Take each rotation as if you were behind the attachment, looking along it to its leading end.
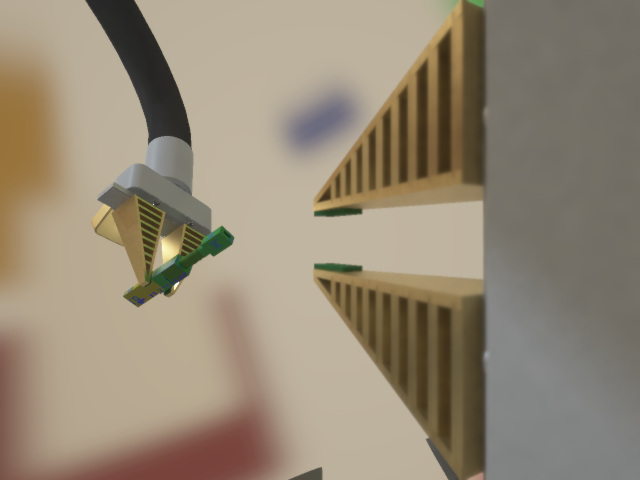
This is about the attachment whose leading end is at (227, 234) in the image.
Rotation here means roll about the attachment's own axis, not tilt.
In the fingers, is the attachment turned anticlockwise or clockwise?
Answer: Anticlockwise
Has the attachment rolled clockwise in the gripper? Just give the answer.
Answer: No
